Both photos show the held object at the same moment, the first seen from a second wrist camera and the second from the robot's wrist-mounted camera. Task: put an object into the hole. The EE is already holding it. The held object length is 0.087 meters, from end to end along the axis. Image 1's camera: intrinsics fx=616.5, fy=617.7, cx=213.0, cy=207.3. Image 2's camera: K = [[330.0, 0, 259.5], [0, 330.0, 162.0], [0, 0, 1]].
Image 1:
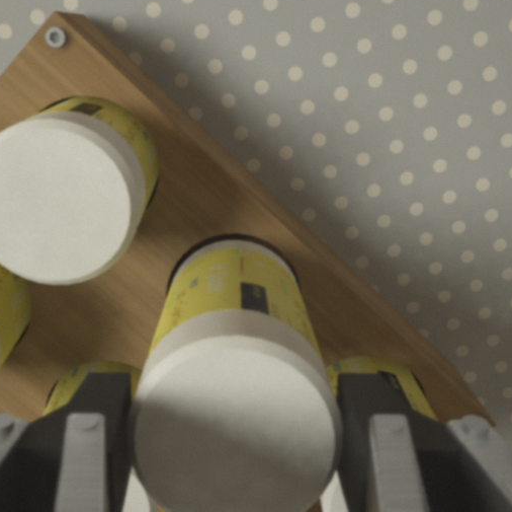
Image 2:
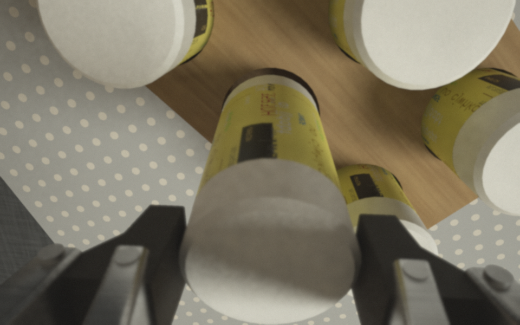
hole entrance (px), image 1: (233, 297)
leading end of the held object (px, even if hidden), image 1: (234, 302)
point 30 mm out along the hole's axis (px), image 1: (235, 339)
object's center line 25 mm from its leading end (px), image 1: (234, 329)
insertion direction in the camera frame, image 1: [0.01, -0.28, 0.96]
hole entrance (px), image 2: (270, 118)
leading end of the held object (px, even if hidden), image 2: (269, 120)
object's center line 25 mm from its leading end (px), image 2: (269, 147)
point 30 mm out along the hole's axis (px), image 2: (268, 142)
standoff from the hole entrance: 4.0 mm
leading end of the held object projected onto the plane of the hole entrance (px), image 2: (269, 118)
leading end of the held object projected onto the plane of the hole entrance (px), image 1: (233, 297)
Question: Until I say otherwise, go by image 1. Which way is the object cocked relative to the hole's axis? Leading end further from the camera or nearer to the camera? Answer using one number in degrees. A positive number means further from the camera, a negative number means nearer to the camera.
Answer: 6
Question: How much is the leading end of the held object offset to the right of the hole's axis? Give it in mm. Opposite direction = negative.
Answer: 0.2
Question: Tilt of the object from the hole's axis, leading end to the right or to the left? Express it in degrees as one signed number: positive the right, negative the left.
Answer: 1
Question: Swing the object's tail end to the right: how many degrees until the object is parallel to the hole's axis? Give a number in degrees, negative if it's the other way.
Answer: 1
